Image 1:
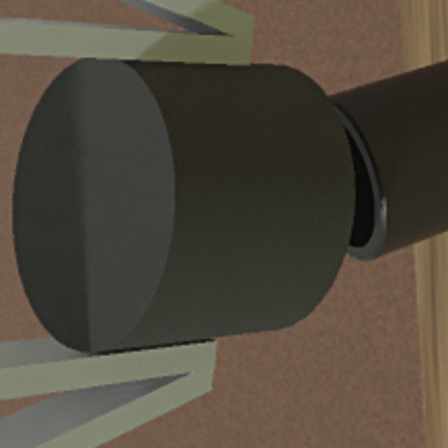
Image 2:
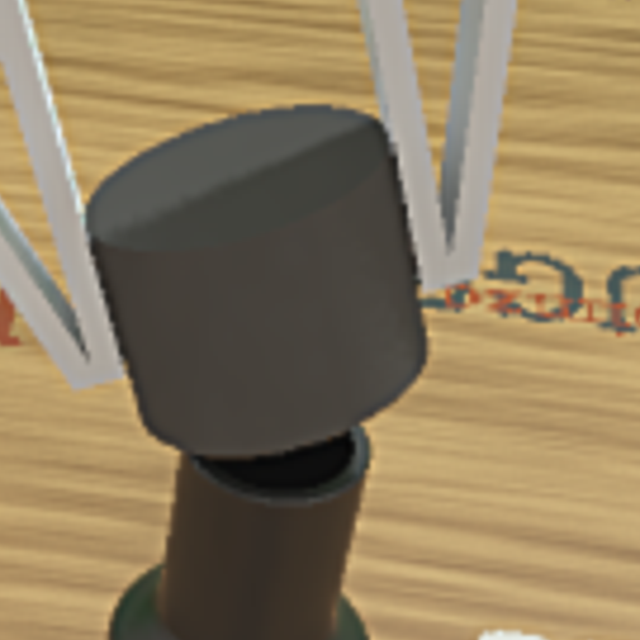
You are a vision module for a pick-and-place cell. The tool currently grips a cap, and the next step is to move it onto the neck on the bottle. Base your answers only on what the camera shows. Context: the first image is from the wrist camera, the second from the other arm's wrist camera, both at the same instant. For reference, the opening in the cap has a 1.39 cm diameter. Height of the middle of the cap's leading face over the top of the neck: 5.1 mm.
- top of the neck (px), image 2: [277, 439]
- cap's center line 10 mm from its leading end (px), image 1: [144, 199]
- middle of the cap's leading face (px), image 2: [282, 380]
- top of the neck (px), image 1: [340, 180]

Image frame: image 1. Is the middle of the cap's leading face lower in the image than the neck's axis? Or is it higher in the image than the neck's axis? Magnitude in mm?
higher, 1 mm

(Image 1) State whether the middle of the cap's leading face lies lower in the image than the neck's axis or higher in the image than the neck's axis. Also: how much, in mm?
higher, 1 mm

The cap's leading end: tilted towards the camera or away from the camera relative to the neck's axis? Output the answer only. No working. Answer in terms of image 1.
away
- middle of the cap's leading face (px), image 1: [271, 195]

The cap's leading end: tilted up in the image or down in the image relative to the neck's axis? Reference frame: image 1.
down

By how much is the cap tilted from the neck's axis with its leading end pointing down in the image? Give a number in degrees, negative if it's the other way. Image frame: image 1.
13.4
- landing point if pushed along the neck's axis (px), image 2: [270, 443]
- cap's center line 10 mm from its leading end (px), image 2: [247, 235]
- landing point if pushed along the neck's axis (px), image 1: [336, 173]
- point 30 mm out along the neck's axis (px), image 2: [356, 11]

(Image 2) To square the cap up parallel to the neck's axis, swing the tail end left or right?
right

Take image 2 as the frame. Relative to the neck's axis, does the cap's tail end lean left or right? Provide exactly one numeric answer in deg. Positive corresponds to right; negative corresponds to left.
-20.9
